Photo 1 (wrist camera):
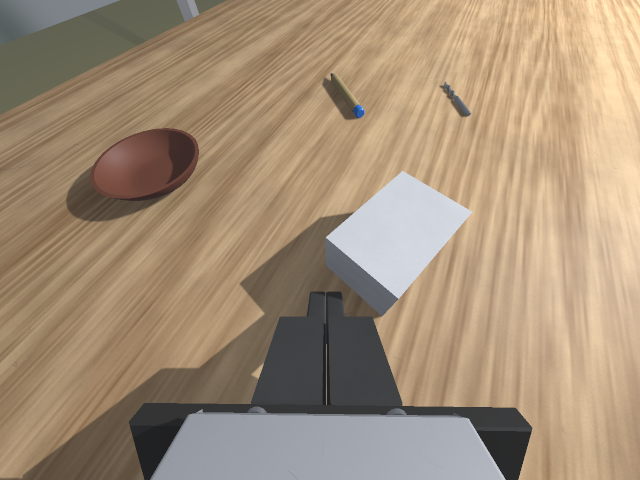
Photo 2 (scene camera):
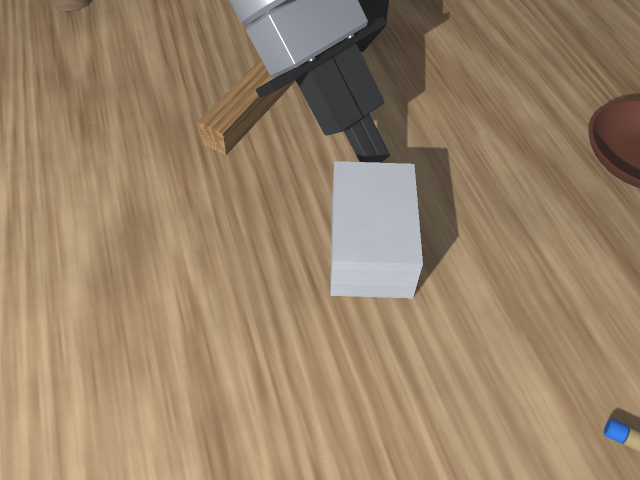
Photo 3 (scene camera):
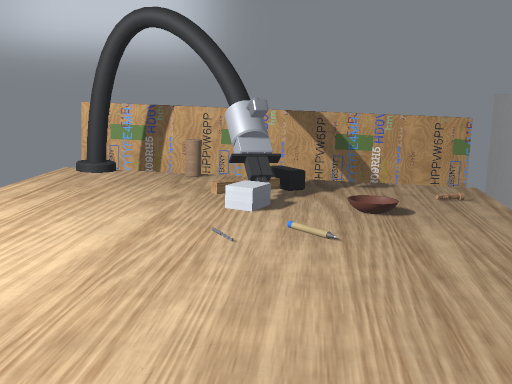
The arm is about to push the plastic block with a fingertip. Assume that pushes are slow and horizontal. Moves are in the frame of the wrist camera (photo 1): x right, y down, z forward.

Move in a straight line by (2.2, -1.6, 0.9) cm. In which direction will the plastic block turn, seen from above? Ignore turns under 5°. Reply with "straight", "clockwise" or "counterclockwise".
straight

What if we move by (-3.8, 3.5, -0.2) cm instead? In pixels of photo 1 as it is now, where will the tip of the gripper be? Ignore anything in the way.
(261, 359)

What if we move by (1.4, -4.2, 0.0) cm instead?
(349, 229)
